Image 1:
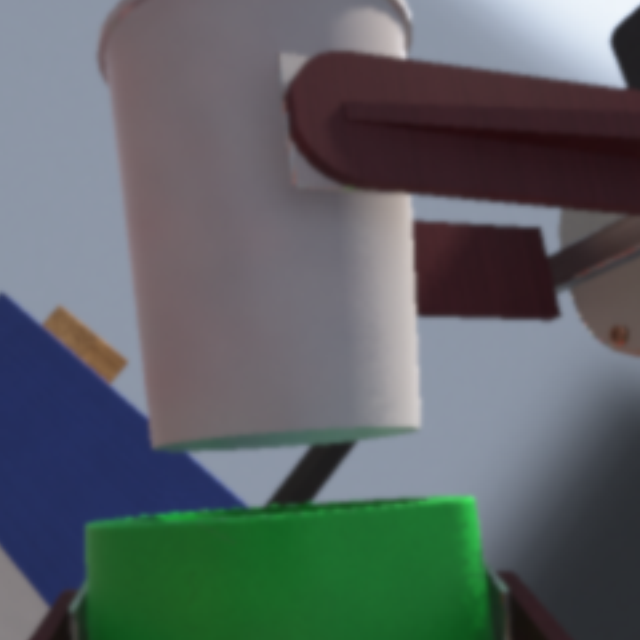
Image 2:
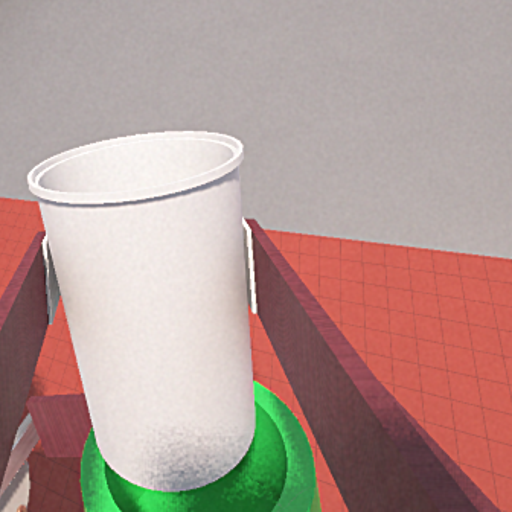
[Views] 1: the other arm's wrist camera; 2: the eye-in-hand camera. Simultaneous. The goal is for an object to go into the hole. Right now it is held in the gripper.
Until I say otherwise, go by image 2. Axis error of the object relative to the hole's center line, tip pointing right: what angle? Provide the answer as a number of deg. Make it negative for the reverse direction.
0
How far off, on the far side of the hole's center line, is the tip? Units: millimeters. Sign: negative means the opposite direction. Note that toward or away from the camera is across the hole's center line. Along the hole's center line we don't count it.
-0.5
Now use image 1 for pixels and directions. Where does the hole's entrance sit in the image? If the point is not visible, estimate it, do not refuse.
(278, 509)
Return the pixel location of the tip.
(285, 440)
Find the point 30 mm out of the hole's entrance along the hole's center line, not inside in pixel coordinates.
(265, 336)
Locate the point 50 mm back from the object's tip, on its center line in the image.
(263, 166)
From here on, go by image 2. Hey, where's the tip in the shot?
(173, 412)
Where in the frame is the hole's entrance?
(192, 447)
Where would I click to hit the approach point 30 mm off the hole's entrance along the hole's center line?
(176, 344)
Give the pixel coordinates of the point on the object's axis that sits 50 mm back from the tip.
(146, 239)
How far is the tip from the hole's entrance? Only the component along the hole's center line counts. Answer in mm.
11.3 mm
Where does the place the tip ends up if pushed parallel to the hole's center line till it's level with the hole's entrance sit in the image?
(179, 451)
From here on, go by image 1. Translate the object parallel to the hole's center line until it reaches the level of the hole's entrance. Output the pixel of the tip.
(291, 509)
